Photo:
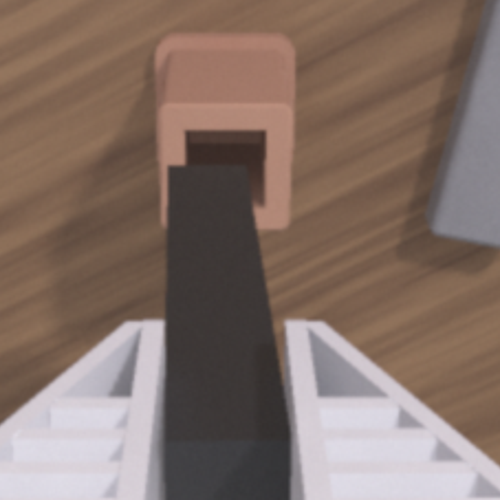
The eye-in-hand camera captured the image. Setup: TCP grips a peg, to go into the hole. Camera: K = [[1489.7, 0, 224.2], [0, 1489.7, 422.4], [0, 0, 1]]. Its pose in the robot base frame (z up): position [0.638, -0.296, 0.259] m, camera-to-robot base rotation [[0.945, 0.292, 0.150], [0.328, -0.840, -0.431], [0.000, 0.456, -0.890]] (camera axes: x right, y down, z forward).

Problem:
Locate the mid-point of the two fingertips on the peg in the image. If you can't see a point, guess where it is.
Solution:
(224, 396)

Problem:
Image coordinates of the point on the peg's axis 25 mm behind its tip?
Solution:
(211, 261)

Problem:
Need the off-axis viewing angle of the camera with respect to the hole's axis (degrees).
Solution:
17

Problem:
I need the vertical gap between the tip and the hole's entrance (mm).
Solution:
22

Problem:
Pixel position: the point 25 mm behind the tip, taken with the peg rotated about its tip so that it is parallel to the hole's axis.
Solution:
(204, 268)

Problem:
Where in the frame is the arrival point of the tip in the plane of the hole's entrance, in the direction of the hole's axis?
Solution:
(208, 156)

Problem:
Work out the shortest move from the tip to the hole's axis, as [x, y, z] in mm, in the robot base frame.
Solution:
[3.1, -1.1, 0.0]

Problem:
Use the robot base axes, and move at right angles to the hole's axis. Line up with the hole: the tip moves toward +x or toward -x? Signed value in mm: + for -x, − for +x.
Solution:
-3

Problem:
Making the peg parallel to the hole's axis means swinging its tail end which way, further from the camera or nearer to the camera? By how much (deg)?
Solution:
2° further

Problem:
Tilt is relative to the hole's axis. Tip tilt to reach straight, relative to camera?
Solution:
2° toward the camera.

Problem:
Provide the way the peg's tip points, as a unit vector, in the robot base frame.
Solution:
[-0.02, -0.05, -1.00]
